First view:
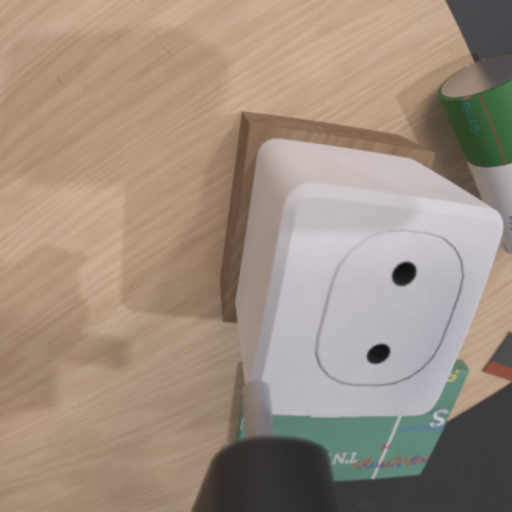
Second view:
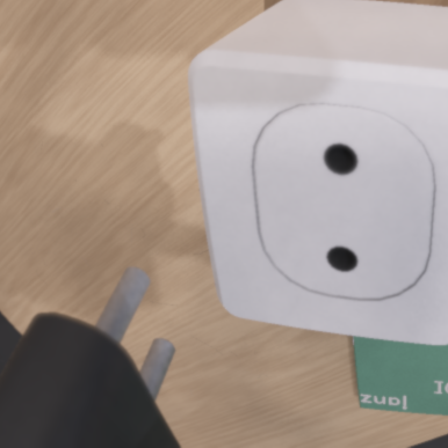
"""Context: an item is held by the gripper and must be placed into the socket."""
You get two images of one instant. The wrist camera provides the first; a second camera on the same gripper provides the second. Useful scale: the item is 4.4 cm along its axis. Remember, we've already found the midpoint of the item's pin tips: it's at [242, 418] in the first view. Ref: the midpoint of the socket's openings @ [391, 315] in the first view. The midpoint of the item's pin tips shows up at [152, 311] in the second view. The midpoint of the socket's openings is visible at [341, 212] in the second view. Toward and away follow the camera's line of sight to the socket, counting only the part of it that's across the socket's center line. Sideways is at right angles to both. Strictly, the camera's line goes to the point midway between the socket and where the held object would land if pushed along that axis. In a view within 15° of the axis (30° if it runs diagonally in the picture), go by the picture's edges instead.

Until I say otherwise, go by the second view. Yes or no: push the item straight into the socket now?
No. Tilt the item's tail end 6 degrees left and 9 degrees to the near side, pivoting on its tip. Twist it 4 degrees counterclockwise, as seen from its tail end. Move the item 18.7 mm right and 27.3 mm to the near side. Then push it straight in.
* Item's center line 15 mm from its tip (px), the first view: [246, 492]
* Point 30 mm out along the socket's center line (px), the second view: [289, 344]
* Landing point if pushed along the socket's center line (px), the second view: [188, 258]
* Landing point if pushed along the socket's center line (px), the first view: [237, 367]

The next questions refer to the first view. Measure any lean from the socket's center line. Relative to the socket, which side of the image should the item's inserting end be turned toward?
Left

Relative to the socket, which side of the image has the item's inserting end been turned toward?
Right
